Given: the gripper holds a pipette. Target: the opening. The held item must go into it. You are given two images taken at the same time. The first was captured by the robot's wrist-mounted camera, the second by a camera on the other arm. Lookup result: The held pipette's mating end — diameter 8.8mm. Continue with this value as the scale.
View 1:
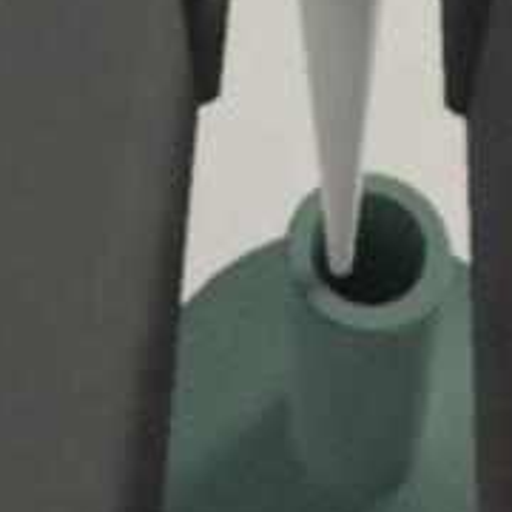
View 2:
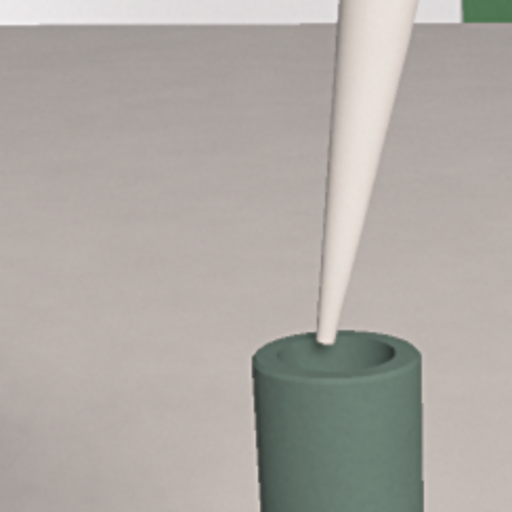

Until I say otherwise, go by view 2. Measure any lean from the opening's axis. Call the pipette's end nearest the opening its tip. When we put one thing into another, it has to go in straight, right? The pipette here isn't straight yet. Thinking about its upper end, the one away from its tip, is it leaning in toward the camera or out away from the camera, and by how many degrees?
In toward the camera, 3 degrees.
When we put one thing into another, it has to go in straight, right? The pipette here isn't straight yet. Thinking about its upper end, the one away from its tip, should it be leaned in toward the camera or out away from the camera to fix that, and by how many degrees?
Out away from the camera, 3 degrees.
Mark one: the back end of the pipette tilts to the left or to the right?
right
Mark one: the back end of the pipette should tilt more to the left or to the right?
left
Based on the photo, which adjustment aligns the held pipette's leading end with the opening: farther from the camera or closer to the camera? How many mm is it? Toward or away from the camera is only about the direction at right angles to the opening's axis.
Closer, 3.2 mm
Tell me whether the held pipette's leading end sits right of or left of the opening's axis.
Left
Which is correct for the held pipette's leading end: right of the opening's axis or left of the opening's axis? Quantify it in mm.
Left, 1.0 mm
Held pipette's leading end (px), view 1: (340, 266)
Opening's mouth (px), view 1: (368, 247)
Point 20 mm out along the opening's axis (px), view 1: (375, 131)
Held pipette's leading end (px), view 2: (325, 340)
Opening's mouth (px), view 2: (336, 353)
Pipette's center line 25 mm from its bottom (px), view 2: (366, 73)
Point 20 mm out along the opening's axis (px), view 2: (328, 134)
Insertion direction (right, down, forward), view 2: [0.00, 0.90, 0.44]
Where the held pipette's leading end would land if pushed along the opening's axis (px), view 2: (325, 343)
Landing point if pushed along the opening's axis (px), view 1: (340, 267)
